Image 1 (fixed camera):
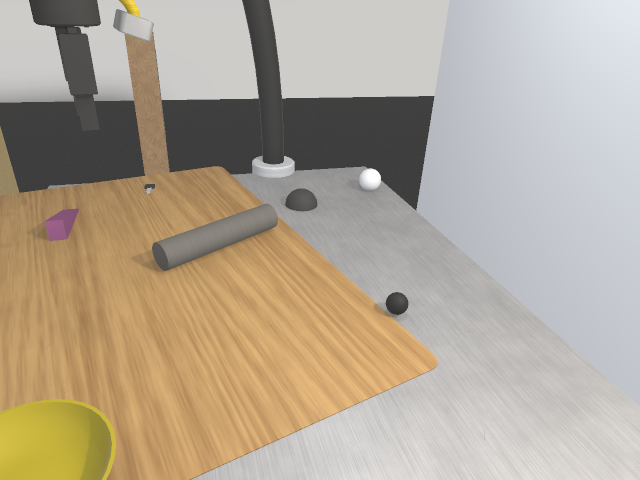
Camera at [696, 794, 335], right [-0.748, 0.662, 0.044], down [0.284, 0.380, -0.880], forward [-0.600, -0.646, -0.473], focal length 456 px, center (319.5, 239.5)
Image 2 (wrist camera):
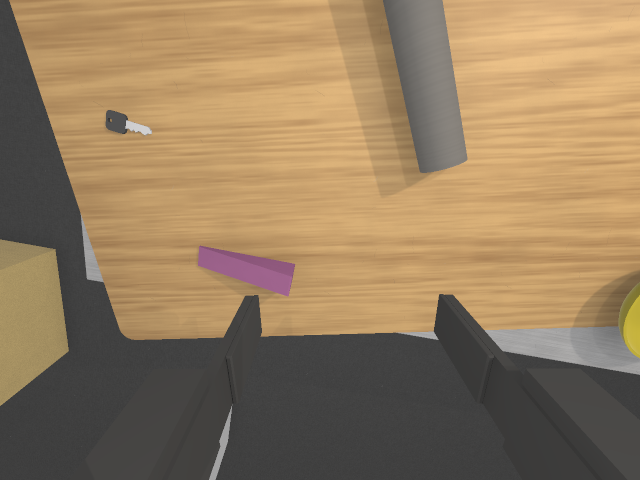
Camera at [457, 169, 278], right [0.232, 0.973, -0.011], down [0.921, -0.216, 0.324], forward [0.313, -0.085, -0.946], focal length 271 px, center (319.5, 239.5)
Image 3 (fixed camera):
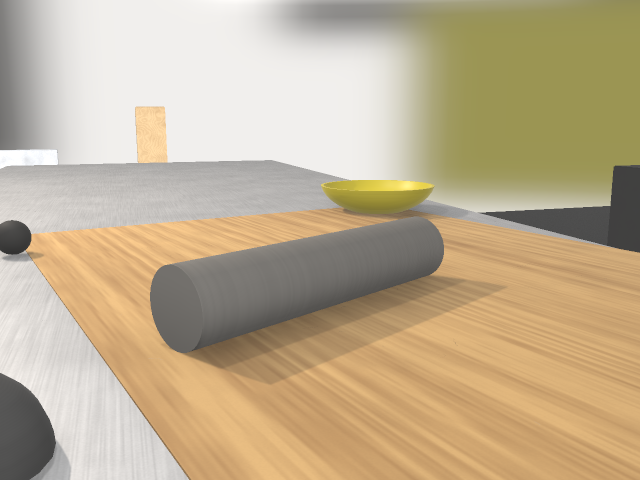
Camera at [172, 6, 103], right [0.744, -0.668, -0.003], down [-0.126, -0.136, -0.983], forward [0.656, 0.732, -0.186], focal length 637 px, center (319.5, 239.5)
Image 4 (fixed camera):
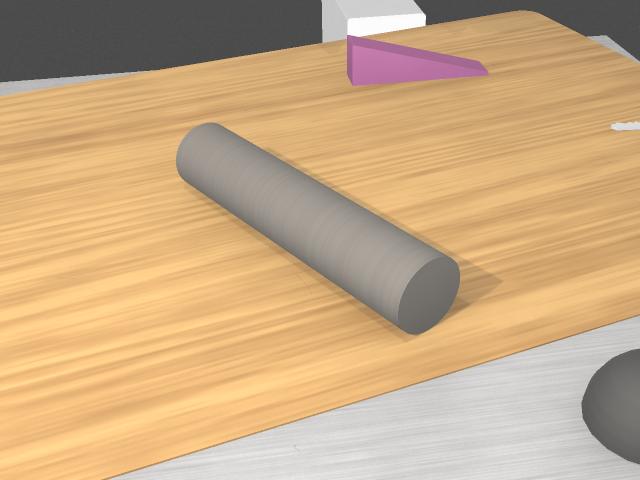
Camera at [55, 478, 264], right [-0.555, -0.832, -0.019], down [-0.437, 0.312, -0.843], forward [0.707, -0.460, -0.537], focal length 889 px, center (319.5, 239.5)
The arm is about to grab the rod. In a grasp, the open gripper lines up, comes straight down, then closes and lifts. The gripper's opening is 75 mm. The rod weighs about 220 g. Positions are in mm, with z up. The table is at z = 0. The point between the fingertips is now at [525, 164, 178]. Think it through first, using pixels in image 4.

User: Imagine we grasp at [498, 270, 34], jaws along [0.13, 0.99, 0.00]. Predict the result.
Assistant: Open fingertips: [145, 146] and [263, 120]
Their height above the table: 34 mm
Way in: clear.
The fingers overlap it by 7 mm from their tips.
They meet a corner or a slope.
That's too steep for friction to hold.
Answer: It slips out of the fingers as they lift.
